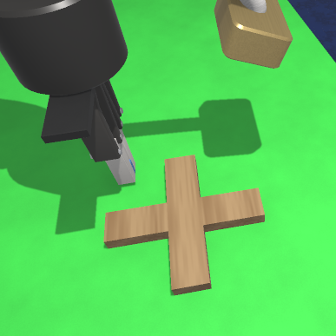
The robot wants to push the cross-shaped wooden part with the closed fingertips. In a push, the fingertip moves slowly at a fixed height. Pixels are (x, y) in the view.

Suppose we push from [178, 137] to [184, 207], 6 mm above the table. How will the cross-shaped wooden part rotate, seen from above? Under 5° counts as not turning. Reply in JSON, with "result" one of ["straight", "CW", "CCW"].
{"result": "straight"}
